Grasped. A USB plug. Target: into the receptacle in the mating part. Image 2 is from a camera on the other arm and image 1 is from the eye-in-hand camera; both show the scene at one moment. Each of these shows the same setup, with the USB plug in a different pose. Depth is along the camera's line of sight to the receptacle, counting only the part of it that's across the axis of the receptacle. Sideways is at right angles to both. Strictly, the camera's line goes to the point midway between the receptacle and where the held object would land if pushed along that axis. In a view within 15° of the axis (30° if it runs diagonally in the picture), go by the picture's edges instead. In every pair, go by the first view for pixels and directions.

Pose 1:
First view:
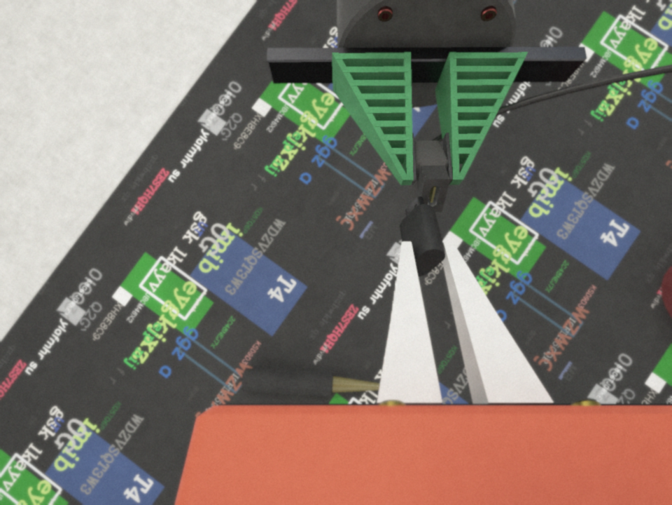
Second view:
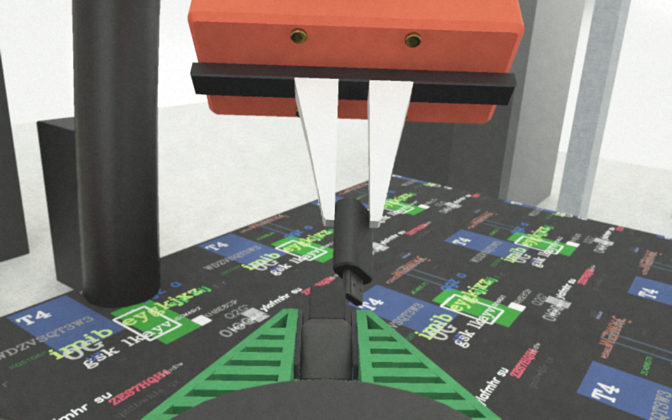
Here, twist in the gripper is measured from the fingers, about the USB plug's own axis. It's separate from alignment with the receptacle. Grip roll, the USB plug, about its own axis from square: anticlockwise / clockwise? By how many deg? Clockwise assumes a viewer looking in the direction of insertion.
clockwise, 30°

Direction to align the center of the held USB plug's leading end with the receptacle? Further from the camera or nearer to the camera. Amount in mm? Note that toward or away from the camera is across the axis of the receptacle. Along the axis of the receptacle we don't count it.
nearer, 0.7 mm

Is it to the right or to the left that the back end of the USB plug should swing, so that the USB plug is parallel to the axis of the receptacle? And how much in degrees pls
right, 1°

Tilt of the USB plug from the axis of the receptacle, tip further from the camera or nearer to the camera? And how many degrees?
nearer, 2°

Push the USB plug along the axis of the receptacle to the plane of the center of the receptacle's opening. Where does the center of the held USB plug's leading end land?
[413, 203]

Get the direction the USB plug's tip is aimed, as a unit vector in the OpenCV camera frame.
[0.00, -0.74, 0.67]

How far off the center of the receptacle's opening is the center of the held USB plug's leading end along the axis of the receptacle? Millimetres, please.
0.3 mm

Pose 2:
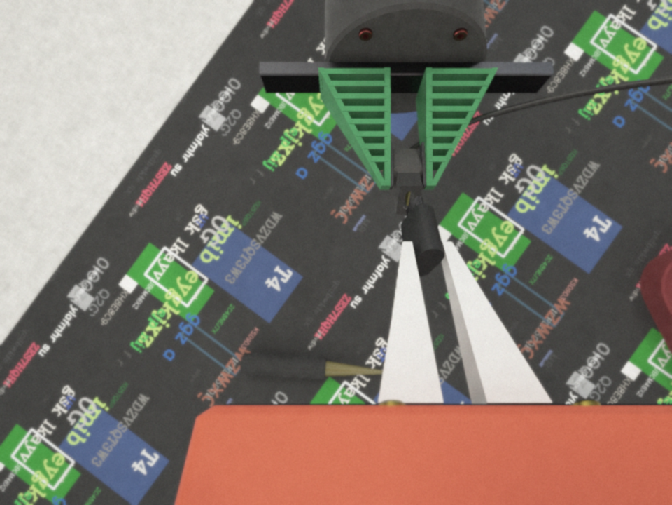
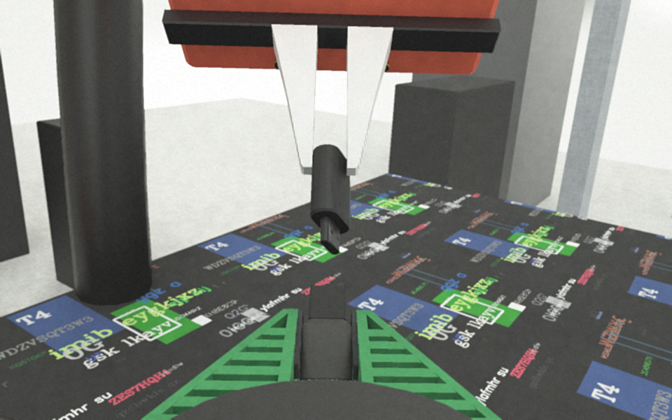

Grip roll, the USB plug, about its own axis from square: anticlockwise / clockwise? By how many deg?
clockwise, 24°

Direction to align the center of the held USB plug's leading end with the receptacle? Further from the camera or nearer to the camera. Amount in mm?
further, 6.7 mm

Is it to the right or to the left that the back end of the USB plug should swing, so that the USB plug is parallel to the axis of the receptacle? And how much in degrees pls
0°

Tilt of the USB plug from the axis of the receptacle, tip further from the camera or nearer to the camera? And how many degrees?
0°

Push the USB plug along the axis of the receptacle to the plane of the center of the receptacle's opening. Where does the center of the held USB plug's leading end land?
[410, 186]

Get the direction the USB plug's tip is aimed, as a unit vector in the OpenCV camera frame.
[0.00, -0.74, 0.67]

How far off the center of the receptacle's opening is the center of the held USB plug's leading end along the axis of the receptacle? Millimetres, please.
10.0 mm
